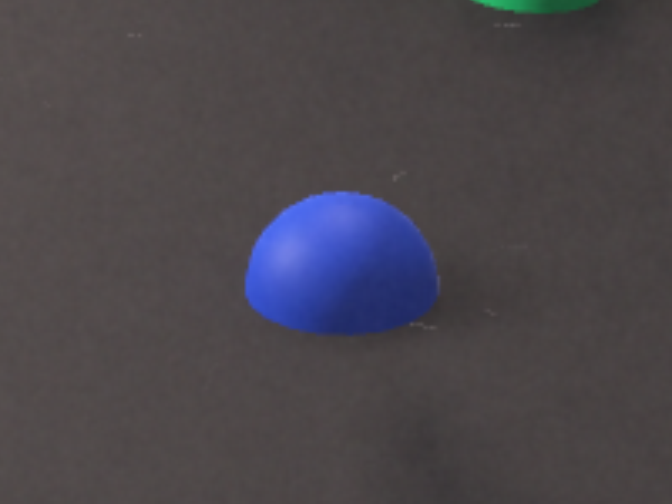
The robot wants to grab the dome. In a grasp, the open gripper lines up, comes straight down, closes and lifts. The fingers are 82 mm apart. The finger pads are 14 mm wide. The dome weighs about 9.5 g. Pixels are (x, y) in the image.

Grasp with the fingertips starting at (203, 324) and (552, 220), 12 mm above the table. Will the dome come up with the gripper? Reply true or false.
false
